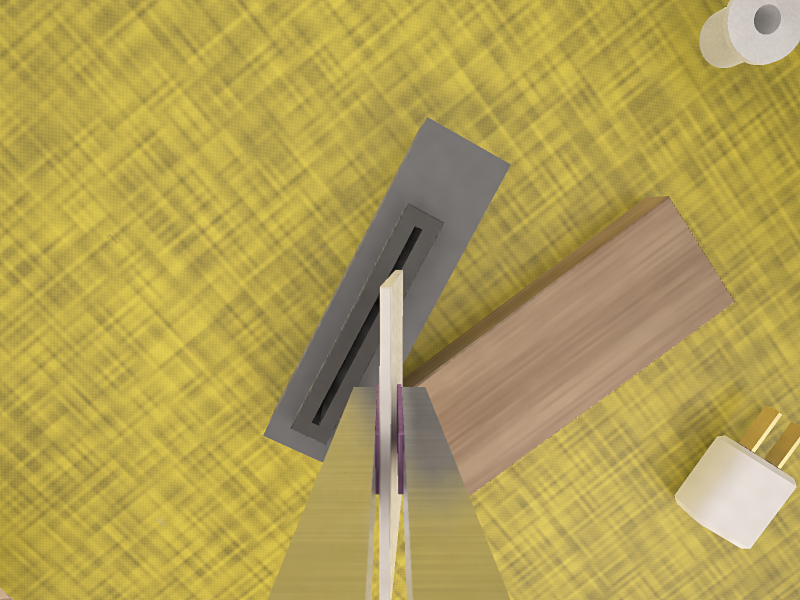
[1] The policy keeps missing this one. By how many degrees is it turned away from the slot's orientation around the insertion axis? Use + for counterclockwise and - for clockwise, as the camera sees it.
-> 28°

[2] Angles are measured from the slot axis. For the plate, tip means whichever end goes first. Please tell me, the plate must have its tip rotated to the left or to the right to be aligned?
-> To the left.

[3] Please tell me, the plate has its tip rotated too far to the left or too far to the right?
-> Too far to the right.

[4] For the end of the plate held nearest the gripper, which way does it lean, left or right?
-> left

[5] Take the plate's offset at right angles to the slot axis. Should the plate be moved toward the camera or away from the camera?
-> toward the camera

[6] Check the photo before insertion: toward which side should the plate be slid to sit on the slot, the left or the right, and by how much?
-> The left, 7.0 mm

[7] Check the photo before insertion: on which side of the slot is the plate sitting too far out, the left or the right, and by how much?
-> The right, 7.0 mm

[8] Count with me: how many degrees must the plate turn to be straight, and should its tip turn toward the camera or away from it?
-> 4 degrees, toward the camera.

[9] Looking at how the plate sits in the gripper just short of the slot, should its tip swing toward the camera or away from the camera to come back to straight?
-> Its tip should swing 4° toward the camera.
